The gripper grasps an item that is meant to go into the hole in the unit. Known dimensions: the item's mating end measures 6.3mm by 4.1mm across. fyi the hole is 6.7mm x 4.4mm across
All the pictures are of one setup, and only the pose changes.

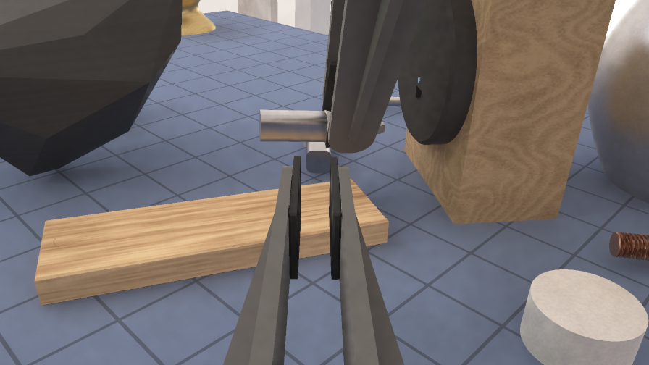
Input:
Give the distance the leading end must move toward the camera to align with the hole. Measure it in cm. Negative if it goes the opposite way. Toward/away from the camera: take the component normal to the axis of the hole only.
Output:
0.41
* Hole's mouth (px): [418, 94]
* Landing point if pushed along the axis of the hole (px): [414, 126]

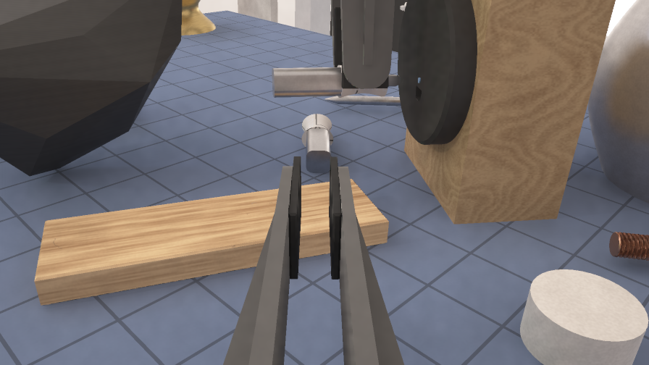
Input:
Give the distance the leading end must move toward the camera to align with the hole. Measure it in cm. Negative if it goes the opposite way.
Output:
0.16
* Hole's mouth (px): [418, 94]
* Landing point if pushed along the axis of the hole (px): [417, 80]

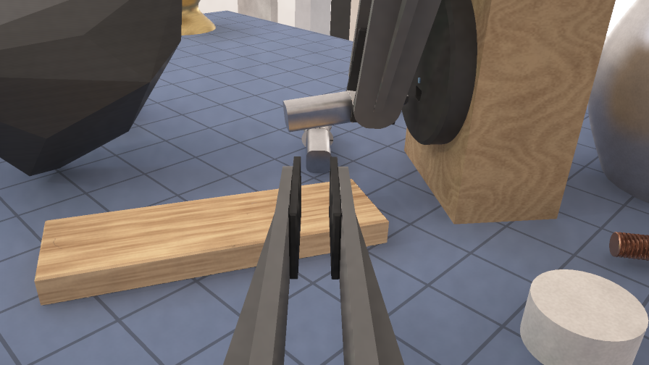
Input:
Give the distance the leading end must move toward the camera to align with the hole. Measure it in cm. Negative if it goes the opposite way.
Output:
0.43
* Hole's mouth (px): [418, 94]
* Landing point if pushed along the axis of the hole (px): [414, 97]

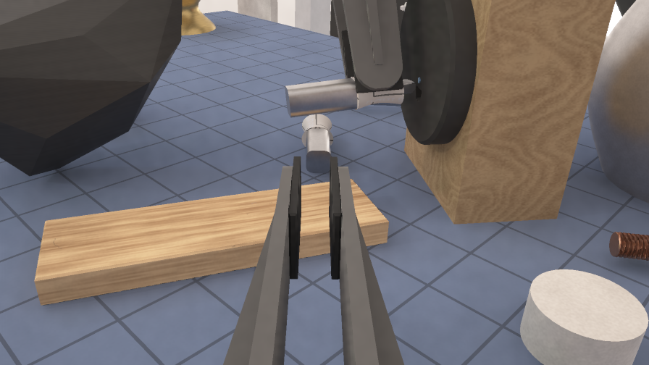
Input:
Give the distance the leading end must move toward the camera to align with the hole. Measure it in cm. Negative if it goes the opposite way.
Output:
-0.23
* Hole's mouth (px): [418, 94]
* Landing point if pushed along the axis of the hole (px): [420, 85]

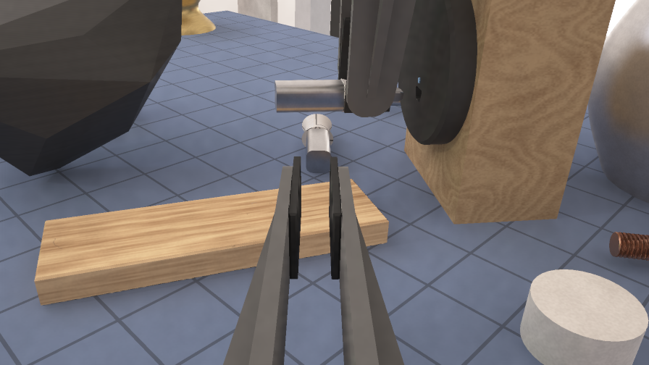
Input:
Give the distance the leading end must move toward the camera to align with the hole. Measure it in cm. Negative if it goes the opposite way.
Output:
-0.01
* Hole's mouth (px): [418, 94]
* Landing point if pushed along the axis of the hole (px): [418, 94]

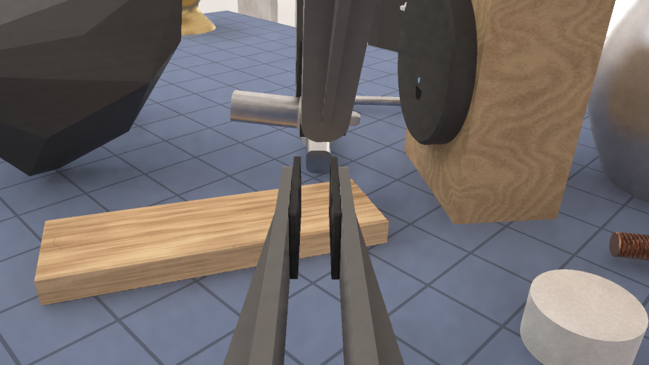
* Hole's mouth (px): [418, 94]
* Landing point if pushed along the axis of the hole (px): [418, 118]

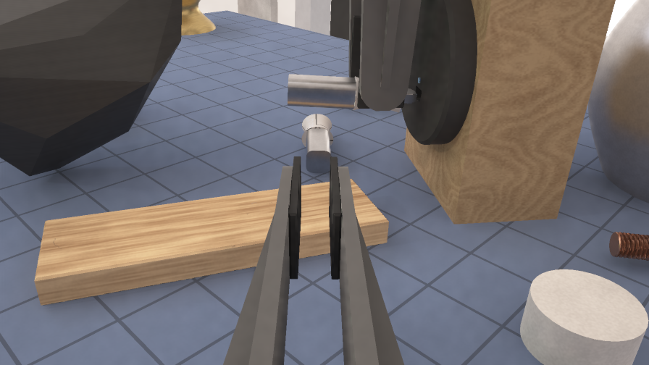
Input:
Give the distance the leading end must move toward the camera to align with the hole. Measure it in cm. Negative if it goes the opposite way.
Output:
-0.28
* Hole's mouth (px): [418, 94]
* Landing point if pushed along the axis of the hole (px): [420, 96]

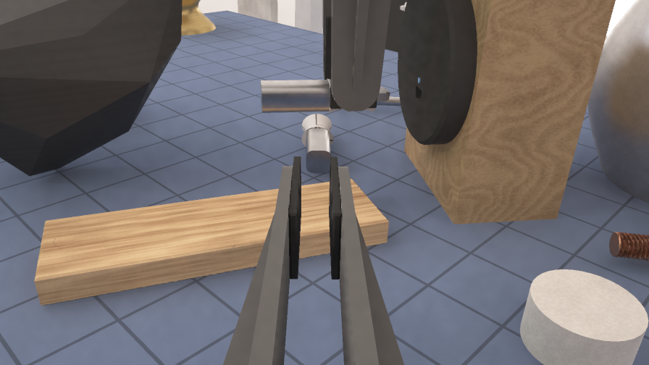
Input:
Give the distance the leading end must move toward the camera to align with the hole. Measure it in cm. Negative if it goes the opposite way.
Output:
0.00
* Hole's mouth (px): [418, 94]
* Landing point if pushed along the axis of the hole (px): [418, 94]
